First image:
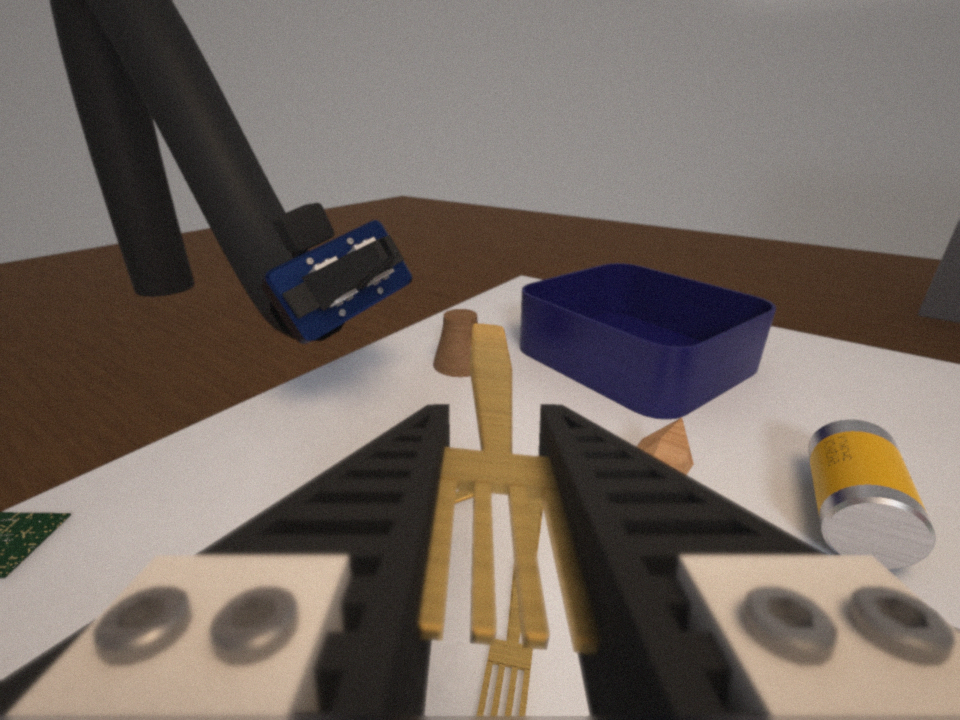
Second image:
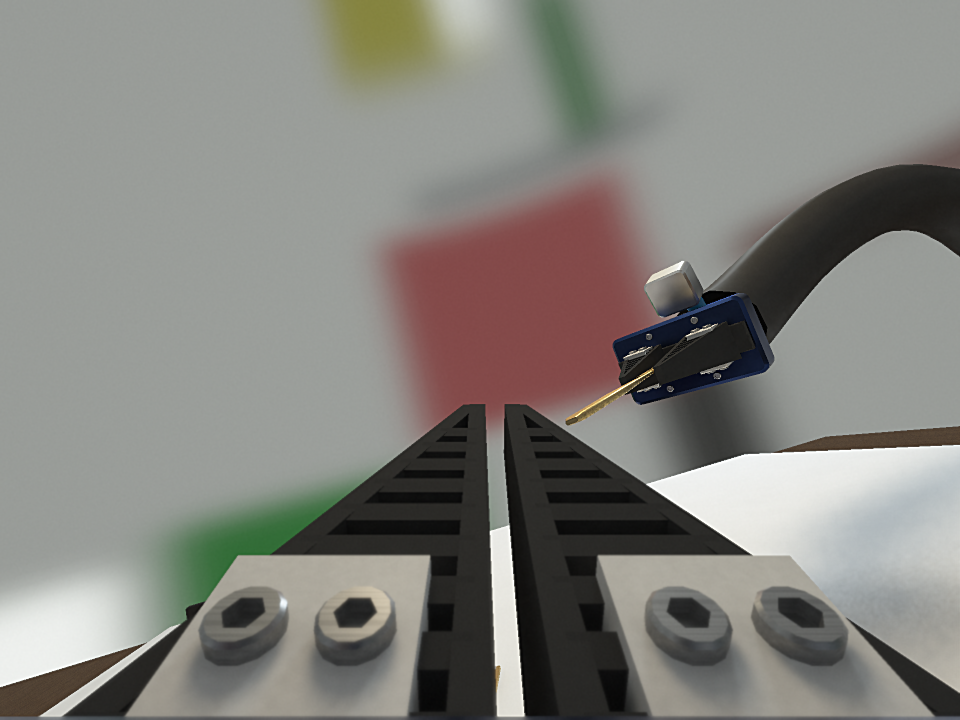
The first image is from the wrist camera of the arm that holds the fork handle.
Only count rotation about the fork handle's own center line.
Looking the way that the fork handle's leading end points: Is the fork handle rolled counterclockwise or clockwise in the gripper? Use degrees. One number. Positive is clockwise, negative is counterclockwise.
6.4
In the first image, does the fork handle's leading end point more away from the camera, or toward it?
away
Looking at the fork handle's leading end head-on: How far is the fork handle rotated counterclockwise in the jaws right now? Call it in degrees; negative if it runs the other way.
6.4
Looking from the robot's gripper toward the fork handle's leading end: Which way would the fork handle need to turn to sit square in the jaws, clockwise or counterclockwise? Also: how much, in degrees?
counterclockwise, 6.4 deg
